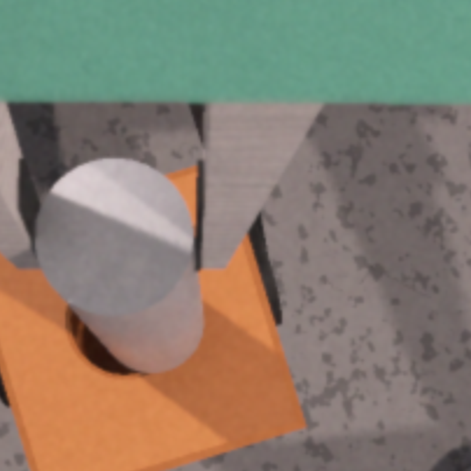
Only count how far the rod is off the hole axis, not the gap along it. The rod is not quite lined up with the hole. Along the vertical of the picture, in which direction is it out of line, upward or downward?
Downward
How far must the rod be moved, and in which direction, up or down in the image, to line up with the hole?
1.0 mm up
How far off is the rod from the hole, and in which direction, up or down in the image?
1.0 mm down
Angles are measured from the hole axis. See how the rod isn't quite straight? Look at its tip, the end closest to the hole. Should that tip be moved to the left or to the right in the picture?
Left
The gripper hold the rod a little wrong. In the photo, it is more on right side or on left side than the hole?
Right side
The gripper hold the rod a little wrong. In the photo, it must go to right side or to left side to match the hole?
Left side
